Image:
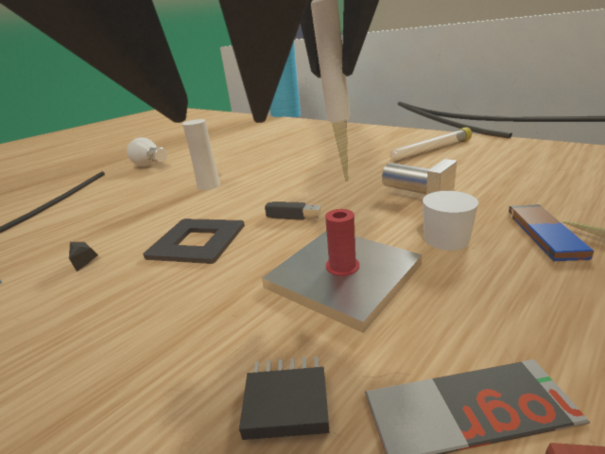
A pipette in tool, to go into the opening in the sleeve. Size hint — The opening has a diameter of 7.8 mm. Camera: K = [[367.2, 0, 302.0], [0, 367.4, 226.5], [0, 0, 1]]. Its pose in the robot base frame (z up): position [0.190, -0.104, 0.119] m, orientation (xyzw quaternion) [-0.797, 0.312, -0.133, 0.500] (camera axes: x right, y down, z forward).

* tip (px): (346,181)
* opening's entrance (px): (339,215)
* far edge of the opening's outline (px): (339,211)
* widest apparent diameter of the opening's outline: 15 px
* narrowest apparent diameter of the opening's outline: 6 px
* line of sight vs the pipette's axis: 68°
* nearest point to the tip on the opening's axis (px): (337,181)
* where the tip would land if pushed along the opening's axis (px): (348,215)

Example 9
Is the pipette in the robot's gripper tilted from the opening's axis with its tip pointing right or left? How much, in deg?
4° right

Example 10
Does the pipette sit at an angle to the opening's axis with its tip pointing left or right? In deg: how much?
4° right

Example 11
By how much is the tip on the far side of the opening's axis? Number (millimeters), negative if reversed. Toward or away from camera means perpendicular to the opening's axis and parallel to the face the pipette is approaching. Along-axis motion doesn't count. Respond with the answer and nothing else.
-0.9

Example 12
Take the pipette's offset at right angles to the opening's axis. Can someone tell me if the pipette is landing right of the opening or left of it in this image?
It's landing right of it.

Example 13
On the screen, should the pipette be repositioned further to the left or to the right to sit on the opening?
It should be repositioned further to the left.

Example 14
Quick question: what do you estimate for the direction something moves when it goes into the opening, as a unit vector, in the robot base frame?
[0.00, 0.00, -1.00]

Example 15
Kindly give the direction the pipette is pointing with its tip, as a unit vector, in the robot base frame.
[0.06, -0.05, -1.00]
